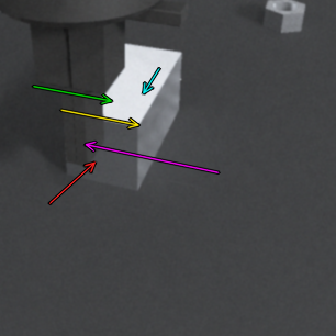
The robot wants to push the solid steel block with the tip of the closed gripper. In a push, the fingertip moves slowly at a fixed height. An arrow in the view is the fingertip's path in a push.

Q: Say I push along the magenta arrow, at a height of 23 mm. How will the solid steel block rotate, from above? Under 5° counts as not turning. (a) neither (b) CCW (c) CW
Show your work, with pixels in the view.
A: The push goes from (218, 172) to (86, 144).
In the view, it goes mostly left.
The center of mass is at (127, 110).
The push's line passes below the center of mass.
Pushing left, below the center of mass, turns it clockwise.
Answer: c
